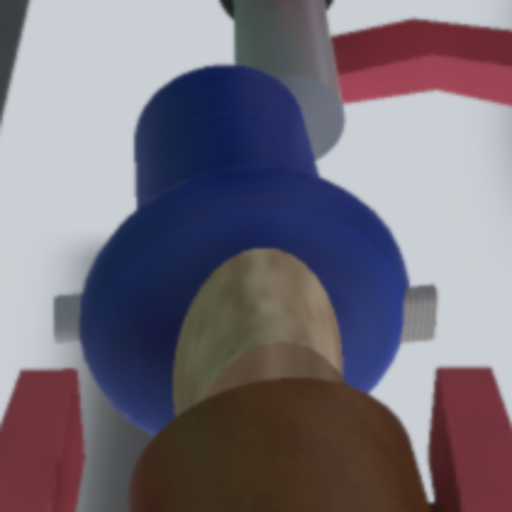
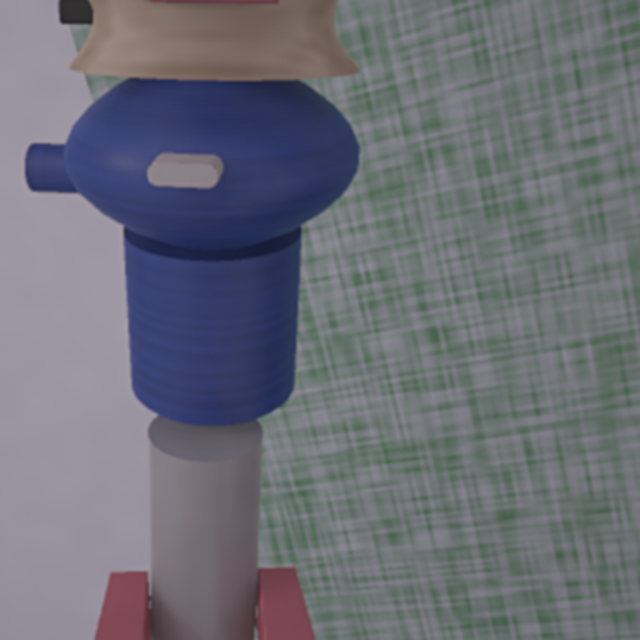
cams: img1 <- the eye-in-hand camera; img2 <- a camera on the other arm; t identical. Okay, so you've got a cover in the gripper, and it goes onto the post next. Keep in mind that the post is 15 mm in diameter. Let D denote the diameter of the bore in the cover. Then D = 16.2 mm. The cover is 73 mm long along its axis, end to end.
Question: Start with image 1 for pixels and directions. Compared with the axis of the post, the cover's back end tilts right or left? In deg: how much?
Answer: right, 5 degrees
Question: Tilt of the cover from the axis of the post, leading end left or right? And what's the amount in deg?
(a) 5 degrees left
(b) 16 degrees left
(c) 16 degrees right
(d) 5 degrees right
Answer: a
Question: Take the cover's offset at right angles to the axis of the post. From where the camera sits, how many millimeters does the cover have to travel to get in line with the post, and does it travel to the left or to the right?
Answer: 10 mm, to the right
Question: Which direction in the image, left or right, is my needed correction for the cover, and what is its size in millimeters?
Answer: Right, 10 mm
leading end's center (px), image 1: (220, 136)
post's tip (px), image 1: (290, 122)
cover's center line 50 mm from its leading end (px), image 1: (267, 444)
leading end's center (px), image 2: (213, 380)
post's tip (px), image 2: (205, 430)
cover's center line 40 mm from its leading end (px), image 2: (211, 92)
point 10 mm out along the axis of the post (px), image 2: (206, 360)
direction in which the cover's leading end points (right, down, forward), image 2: [0.00, 0.91, 0.41]
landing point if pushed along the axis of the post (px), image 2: (212, 396)
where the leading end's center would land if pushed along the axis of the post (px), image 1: (220, 125)
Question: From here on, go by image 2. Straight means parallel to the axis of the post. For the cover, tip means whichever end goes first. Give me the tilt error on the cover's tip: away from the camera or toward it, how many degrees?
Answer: Away from the camera, 5°
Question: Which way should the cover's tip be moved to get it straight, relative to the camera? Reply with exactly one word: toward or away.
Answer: toward
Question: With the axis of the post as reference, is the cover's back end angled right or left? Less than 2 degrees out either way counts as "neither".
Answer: neither
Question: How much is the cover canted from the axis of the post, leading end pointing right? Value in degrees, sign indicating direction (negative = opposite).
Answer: 1
